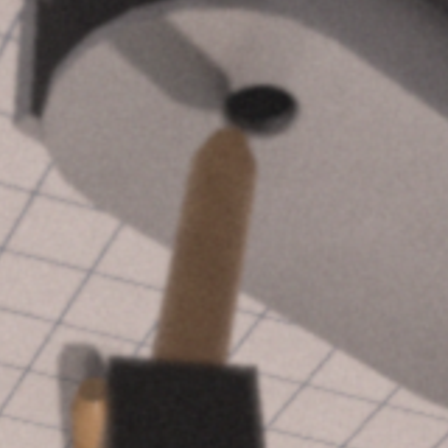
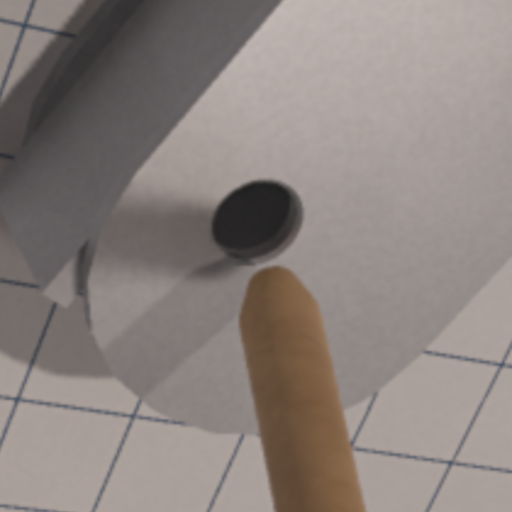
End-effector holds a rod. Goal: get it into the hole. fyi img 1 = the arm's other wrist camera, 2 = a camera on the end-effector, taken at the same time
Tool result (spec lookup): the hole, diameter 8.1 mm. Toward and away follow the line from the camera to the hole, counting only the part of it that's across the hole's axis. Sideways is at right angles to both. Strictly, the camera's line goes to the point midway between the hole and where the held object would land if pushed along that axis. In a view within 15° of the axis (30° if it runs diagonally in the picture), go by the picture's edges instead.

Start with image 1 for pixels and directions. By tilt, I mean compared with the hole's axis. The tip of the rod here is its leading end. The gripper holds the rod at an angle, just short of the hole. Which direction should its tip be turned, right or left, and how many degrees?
Left, 7 degrees
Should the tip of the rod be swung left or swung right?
It should be swung left.
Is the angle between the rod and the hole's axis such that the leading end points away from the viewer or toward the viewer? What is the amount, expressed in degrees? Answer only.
Away, 12°
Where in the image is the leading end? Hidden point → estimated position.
(228, 143)
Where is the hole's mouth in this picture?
(260, 111)
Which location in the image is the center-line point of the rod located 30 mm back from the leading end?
(194, 331)
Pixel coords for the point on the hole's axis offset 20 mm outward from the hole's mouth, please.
(267, 256)
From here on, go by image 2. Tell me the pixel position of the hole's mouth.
(256, 223)
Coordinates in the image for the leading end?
(272, 285)
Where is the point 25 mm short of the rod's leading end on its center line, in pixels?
(315, 489)
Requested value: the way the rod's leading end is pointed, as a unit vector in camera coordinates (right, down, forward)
[-0.08, -0.71, 0.70]
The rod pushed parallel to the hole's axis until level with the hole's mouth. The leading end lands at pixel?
(254, 257)
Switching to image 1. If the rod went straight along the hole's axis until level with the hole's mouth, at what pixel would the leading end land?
(227, 111)
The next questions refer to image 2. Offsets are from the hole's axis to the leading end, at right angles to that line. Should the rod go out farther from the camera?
No
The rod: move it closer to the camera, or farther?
Closer
